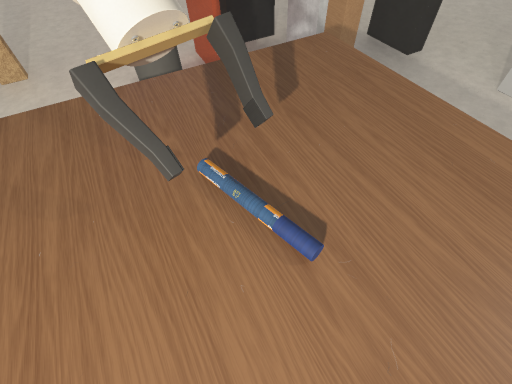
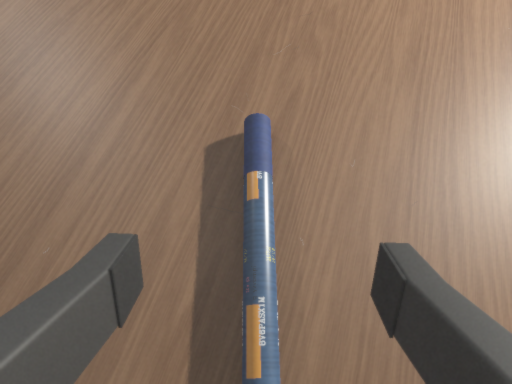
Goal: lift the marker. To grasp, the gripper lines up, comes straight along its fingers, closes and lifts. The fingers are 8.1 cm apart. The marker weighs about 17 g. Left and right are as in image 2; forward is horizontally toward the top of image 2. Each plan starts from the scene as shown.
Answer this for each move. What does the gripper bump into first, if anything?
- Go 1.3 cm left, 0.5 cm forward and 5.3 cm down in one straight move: The table
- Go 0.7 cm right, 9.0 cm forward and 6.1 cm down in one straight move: The table
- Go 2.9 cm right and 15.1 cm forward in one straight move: Nothing
